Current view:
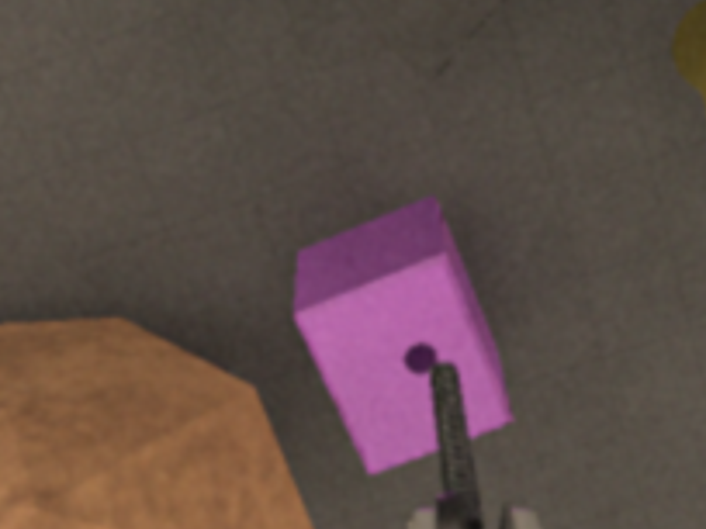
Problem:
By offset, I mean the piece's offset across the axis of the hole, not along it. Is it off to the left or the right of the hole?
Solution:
right
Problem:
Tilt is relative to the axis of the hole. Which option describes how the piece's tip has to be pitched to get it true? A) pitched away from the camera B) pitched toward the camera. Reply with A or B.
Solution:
A
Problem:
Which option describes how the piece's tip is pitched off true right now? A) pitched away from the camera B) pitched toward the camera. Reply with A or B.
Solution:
B
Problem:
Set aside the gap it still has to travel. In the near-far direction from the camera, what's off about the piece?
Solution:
It's too near the camera.
